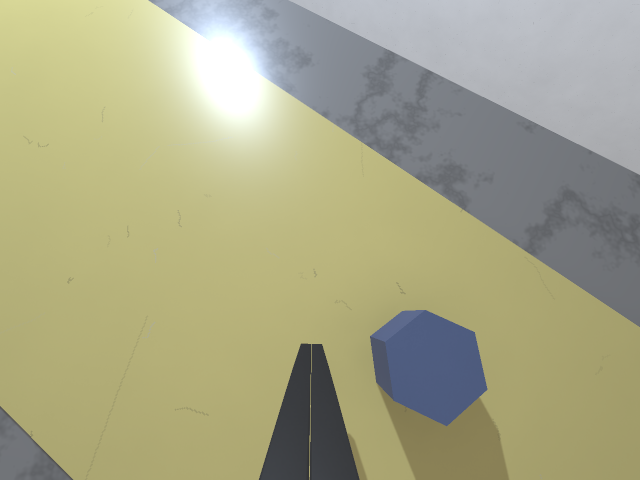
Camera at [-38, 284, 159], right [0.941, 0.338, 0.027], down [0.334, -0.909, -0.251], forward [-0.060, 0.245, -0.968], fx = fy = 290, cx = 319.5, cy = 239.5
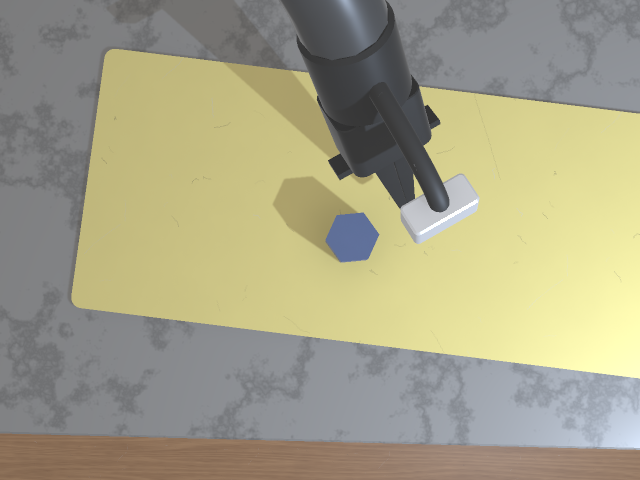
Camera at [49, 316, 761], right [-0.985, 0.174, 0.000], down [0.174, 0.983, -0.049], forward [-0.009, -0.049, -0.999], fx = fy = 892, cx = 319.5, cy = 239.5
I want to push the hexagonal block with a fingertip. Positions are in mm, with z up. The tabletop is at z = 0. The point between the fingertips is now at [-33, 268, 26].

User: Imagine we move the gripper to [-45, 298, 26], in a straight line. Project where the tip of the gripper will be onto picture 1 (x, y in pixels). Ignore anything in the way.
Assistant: [309, 280]

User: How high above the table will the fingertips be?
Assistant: 26 mm

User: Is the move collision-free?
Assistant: Yes.
